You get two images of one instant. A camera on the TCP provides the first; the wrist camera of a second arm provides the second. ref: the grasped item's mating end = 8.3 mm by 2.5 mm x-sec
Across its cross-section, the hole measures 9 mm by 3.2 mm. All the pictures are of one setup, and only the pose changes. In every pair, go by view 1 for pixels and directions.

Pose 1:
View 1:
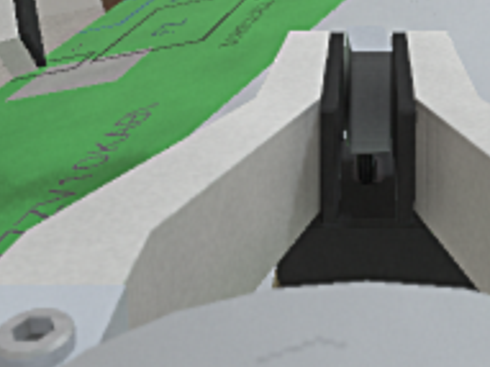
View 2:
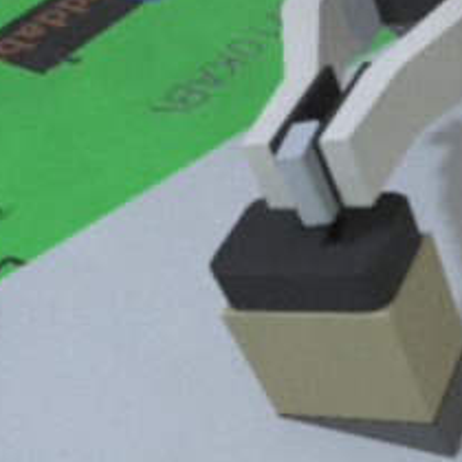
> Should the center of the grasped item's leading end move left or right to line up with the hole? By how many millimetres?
right, 1 mm
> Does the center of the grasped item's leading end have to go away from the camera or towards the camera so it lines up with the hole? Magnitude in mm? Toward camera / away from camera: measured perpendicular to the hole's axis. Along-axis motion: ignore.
away, 1 mm
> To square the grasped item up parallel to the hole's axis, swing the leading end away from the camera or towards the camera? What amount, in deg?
0°
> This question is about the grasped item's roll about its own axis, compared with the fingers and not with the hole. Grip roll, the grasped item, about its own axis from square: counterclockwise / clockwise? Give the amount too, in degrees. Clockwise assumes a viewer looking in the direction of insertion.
counterclockwise, 6°
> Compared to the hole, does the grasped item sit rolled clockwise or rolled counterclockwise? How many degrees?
counterclockwise, 6°
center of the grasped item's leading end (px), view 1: [364, 172]
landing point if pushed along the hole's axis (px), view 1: [364, 173]

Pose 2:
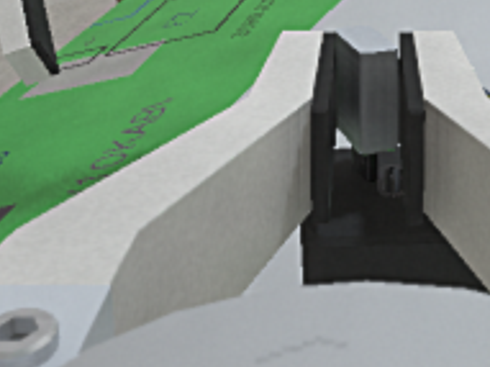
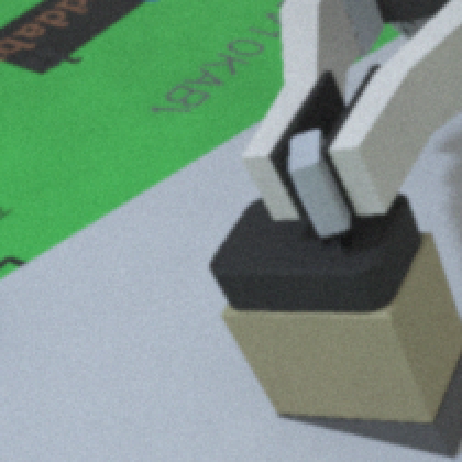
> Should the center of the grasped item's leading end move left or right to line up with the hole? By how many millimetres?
right, 5 mm
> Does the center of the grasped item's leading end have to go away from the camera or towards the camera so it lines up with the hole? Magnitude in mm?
towards, 2 mm
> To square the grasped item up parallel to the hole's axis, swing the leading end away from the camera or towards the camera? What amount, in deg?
away, 2°
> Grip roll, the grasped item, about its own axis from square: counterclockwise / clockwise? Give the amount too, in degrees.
counterclockwise, 22°
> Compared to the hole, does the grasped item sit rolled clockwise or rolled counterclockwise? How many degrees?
counterclockwise, 22°
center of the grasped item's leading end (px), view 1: [364, 172]
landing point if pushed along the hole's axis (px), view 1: [364, 174]

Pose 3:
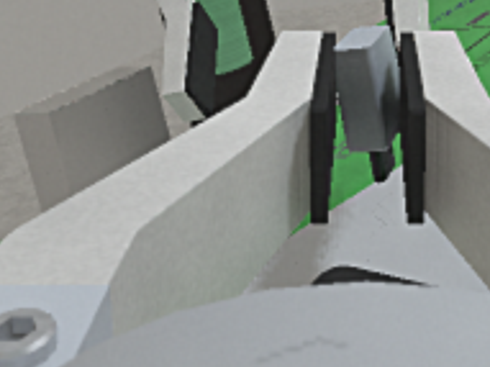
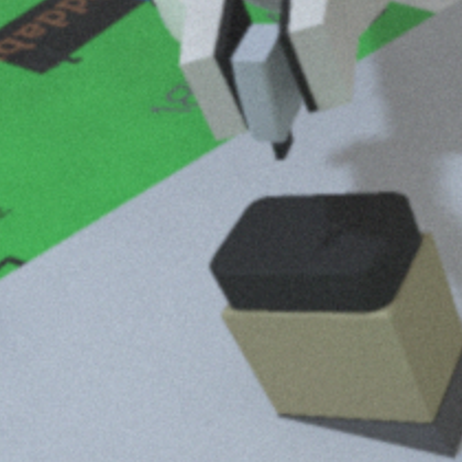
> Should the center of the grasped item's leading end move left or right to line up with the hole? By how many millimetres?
left, 2 mm
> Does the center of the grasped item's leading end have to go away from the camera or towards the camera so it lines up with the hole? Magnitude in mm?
towards, 4 mm
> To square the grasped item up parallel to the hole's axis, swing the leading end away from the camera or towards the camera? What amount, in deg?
away, 5°
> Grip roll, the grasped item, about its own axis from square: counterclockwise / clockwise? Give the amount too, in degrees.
clockwise, 16°
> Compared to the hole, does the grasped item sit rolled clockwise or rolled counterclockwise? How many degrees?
counterclockwise, 7°
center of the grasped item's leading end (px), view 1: [385, 173]
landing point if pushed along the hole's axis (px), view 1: [384, 304]

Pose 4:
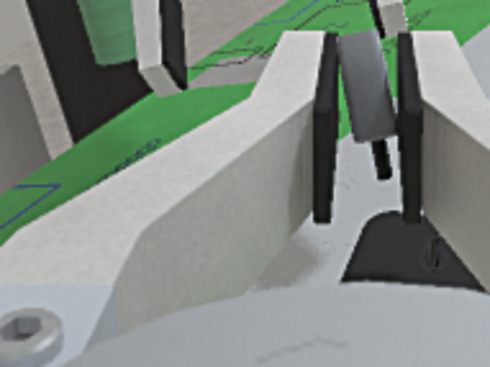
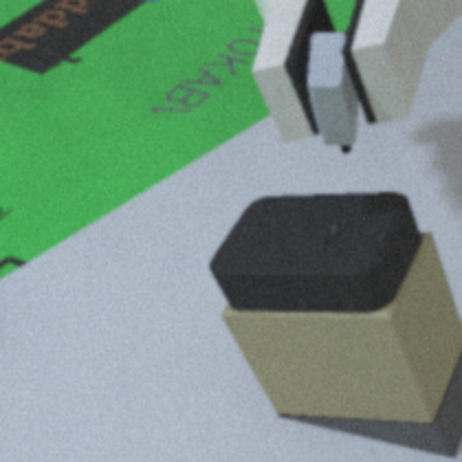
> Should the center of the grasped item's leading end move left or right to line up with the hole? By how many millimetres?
right, 9 mm
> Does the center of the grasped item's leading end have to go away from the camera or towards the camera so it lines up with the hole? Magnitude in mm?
away, 8 mm
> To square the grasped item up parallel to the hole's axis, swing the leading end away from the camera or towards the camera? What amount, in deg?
away, 20°
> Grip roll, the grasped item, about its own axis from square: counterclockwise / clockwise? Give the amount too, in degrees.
clockwise, 2°
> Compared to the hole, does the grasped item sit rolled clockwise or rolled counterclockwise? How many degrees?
counterclockwise, 13°
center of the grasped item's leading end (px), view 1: [385, 176]
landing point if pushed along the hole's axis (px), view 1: [385, 277]

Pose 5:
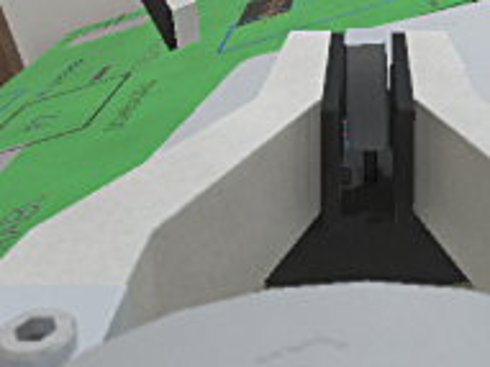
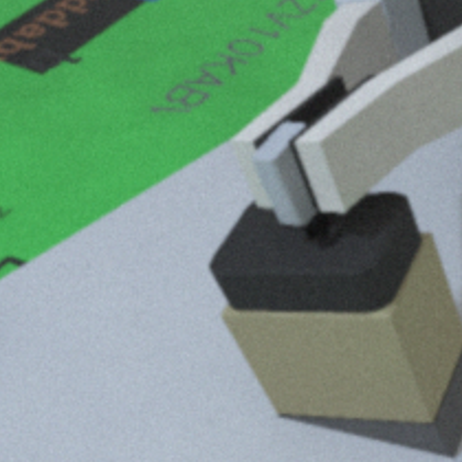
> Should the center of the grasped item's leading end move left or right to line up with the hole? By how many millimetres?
left, 5 mm
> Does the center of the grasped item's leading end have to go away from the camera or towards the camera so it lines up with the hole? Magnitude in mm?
away, 1 mm
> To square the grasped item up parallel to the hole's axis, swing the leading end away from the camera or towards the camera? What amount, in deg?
away, 1°
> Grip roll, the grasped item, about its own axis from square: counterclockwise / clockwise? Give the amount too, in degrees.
0°
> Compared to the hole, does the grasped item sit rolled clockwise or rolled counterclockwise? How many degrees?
clockwise, 11°
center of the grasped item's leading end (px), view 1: [371, 175]
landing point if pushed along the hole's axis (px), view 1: [371, 177]

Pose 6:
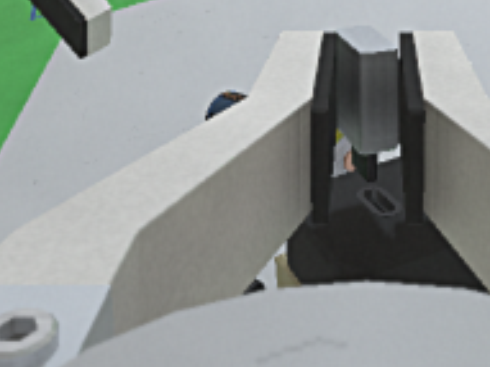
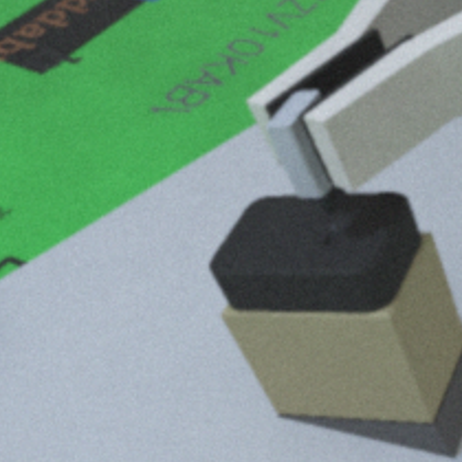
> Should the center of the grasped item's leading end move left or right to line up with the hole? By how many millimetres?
right, 2 mm
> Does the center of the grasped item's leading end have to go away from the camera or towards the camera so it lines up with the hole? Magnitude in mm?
away, 3 mm
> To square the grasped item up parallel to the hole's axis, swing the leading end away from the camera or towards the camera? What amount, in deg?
away, 1°
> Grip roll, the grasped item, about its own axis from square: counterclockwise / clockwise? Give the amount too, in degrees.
counterclockwise, 22°
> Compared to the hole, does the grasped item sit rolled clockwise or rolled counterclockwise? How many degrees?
clockwise, 6°
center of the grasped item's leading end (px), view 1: [364, 172]
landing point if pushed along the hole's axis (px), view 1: [366, 210]
